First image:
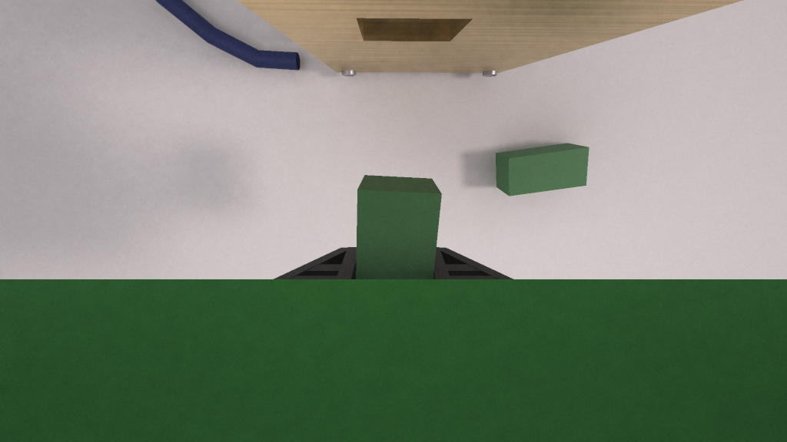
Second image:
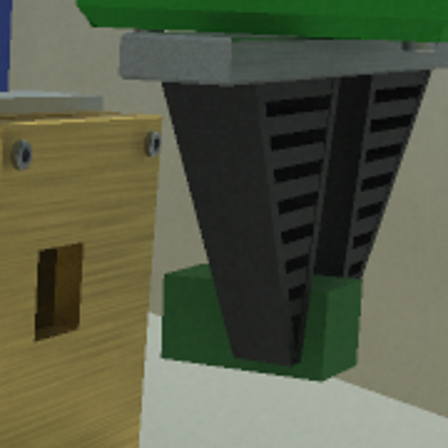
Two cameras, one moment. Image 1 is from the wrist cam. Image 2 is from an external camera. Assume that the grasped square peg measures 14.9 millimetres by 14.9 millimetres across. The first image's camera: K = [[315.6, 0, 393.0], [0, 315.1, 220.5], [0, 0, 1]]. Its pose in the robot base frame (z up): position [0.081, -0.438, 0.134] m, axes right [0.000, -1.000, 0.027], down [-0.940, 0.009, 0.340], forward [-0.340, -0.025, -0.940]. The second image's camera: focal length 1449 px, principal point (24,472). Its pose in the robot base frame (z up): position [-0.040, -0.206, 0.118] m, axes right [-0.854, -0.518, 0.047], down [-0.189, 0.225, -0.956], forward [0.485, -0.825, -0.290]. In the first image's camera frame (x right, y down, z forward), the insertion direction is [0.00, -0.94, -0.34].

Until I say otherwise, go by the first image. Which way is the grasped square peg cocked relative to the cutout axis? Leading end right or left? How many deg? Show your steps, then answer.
Leading end at (399,183)
20 mm back along its center line: (393,273)
If it were straight, that would be at (398,272)
The difference has a component of 4.7 px left
At about 4.56 px/mm, that's 4.7 / 4.56 = 1.0 mm
Its tail end leans asin(1.0 / 20) = 3° that way, so its leading end points right
So: right, 3 deg
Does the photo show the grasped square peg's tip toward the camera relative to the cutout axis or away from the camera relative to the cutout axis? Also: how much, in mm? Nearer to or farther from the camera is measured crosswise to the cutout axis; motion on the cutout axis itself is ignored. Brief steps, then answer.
The first image: leading end at (399,183), cutout at (410,31)
The second image: leading end at (182,310), cutout at (59,291)
Let g be the gap along the axis, d the offset away from the first image's camera, and s the offset to the right in the first image
s ≈ -1.8 mm
In the first image it looks 25.9 mm out along the axis: 0.98 g + 0.19 d = 25.9
In the second image it looks 0.1 mm across the axis (down is positive): 0.97 d - 0.25 s = 0.1
Solving: g = 26.5 mm, d = -0.4 mm
So: toward, 0.4 mm
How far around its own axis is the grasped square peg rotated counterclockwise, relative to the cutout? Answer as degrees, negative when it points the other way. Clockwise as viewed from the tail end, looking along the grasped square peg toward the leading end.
2
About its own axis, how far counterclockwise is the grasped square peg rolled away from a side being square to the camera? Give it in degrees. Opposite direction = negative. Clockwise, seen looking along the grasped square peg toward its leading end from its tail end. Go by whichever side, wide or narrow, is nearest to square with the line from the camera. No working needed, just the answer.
-2
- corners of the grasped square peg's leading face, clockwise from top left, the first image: (364,175), (431,178), (441,193), (357,189)
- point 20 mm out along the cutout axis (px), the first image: (408,150)
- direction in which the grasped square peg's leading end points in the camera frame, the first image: [0.05, -0.95, -0.31]
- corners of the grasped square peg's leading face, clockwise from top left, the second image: (163,274), (203,263), (200,343), (160,358)
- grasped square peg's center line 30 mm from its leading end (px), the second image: (341,329)
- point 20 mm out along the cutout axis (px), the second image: (154,305)
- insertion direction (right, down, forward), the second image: [-0.85, -0.19, 0.48]
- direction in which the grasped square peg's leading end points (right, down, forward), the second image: [-0.83, -0.17, 0.54]
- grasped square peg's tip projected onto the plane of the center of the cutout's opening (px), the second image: (54,291)
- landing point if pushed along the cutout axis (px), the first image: (399,31)
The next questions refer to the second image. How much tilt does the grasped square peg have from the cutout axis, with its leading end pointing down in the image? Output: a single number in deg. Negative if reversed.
1
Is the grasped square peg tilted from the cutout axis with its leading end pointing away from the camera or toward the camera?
away
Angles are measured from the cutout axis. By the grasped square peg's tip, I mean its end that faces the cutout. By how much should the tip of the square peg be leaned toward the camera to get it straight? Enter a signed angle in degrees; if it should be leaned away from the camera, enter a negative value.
3°
